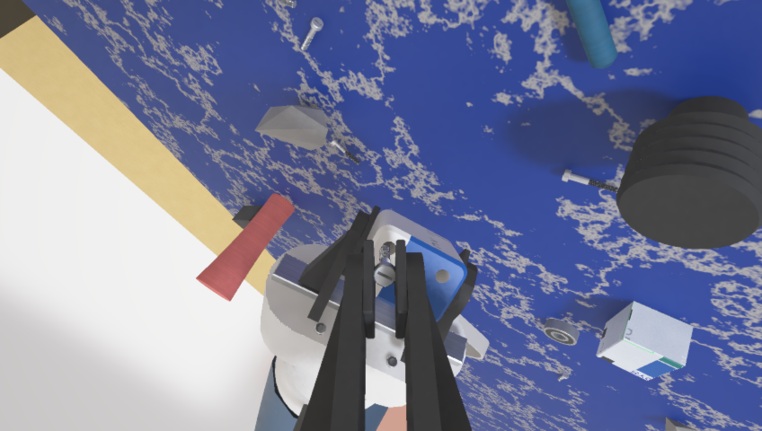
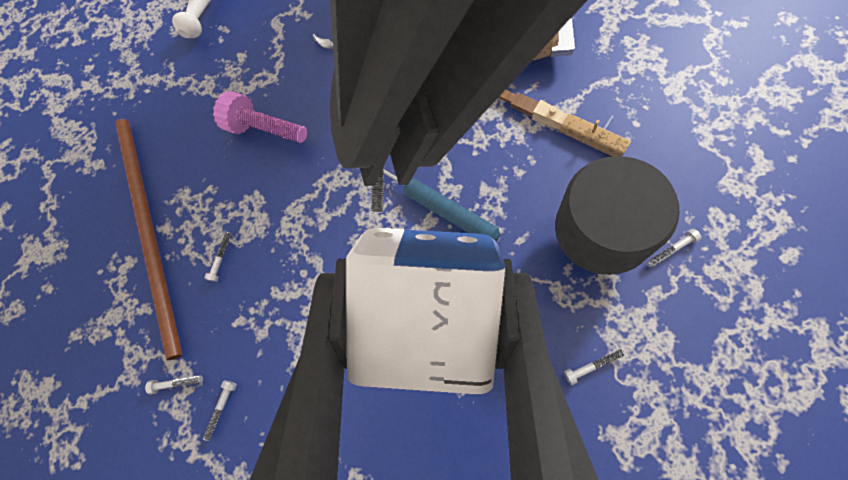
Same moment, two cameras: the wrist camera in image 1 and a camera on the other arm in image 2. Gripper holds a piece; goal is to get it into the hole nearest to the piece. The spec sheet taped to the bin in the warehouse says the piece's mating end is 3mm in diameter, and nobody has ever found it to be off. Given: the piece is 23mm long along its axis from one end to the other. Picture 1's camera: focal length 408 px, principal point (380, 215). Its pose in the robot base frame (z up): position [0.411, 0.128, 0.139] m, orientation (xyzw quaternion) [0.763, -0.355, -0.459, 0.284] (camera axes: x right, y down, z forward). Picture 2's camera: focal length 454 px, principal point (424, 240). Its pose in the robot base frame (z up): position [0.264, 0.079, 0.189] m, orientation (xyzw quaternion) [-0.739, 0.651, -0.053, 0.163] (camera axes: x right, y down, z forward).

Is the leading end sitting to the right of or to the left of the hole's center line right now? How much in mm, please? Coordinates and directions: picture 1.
Left, 1.3 mm
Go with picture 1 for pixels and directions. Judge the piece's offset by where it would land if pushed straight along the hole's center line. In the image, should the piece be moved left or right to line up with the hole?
Right
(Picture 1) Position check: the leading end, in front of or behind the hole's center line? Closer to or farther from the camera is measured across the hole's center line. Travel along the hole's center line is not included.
In front
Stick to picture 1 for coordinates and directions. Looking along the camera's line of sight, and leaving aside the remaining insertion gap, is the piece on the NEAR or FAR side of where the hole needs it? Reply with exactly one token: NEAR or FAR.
NEAR
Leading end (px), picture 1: (384, 249)
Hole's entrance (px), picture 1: (389, 248)
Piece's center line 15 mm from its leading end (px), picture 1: (384, 265)
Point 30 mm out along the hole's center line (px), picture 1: (390, 282)
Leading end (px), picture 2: (376, 211)
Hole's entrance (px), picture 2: (383, 234)
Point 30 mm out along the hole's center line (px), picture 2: (386, 97)
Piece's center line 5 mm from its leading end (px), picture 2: (377, 189)
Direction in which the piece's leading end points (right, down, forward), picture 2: [-0.05, 0.96, 0.28]
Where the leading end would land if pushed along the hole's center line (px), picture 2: (376, 233)
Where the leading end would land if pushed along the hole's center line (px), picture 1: (384, 245)
